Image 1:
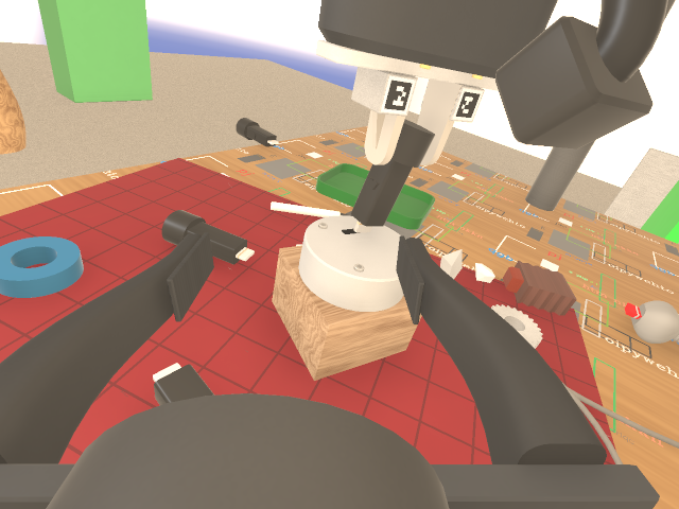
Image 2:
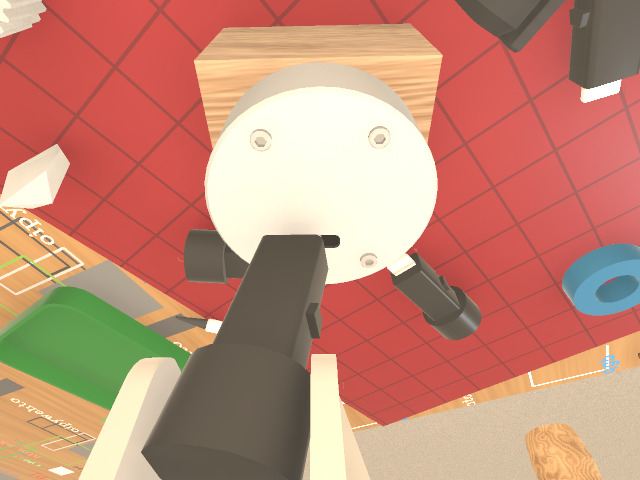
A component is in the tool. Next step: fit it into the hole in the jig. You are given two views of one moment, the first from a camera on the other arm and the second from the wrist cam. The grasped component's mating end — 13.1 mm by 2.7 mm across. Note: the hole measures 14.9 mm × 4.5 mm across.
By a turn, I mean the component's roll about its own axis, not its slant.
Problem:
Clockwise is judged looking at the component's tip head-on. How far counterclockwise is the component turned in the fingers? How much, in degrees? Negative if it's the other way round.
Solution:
-7.3
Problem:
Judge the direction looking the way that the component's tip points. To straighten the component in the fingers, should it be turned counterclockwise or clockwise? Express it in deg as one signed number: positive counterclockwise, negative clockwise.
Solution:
-7.3
